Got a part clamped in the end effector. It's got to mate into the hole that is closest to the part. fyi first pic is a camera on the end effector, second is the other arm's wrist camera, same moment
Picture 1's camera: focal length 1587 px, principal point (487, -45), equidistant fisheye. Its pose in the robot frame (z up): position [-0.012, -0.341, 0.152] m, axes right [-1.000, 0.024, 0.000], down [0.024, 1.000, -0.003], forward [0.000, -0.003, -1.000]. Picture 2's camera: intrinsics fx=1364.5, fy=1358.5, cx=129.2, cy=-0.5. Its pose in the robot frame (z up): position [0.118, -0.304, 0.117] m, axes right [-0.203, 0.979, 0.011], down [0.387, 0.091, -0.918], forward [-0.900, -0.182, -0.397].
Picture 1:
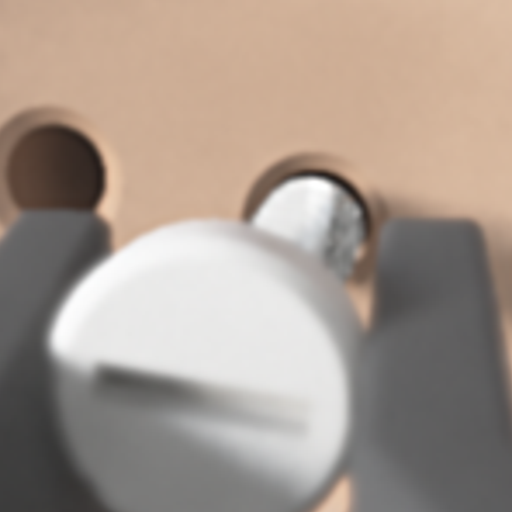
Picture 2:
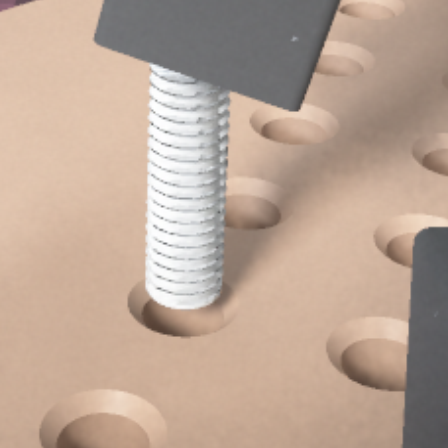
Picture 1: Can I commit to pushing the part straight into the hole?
Yes. It's lined up and straight, so push it straight in.
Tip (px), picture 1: (311, 230)
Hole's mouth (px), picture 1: (314, 226)
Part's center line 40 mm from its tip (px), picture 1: (226, 361)
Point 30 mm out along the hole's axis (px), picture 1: (259, 311)
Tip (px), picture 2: (183, 288)
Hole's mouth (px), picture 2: (183, 302)
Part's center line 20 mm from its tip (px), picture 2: (189, 117)
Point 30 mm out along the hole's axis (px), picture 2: (191, 40)
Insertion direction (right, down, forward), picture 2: [-0.01, 0.92, 0.40]
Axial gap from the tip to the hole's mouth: 2 mm
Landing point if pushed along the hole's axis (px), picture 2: (183, 302)
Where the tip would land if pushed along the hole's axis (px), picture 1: (314, 226)
